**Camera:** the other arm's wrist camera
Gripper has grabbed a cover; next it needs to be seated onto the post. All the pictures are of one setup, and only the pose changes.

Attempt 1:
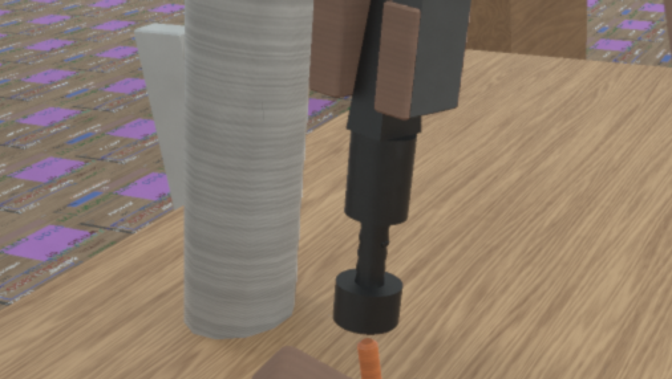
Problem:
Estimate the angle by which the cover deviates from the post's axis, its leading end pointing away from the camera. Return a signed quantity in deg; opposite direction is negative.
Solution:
-2.2
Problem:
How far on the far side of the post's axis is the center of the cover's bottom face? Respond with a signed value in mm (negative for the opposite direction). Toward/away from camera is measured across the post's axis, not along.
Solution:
1
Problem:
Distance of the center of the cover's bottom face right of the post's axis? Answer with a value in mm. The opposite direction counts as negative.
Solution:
0
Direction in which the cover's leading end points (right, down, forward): [-0.17, 0.89, 0.43]

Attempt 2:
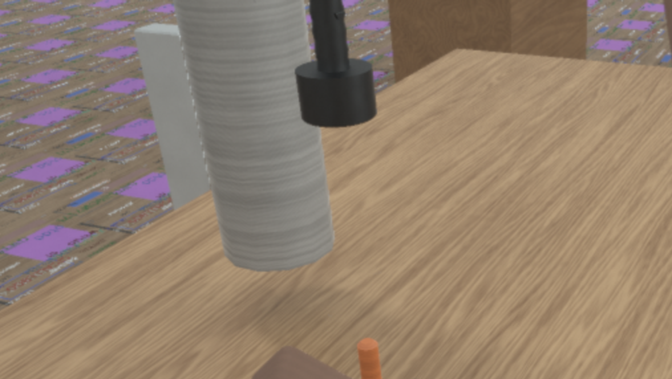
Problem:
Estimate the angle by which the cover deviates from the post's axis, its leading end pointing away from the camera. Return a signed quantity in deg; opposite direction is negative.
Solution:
0.0
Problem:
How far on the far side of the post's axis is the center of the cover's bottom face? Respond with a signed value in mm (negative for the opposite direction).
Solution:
0
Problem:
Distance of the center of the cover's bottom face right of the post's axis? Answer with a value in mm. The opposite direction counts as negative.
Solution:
0
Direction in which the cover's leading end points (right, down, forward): [0.01, 0.86, 0.51]

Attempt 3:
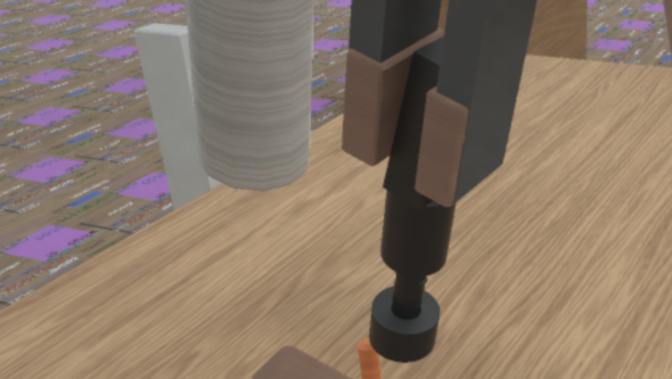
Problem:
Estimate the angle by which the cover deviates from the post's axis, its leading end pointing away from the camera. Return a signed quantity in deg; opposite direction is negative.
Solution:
16.9
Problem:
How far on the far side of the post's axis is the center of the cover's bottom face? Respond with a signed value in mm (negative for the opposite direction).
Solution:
-5
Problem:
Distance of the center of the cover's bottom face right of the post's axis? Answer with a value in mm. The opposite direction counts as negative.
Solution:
8
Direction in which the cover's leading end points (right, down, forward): [-0.19, 0.69, 0.70]
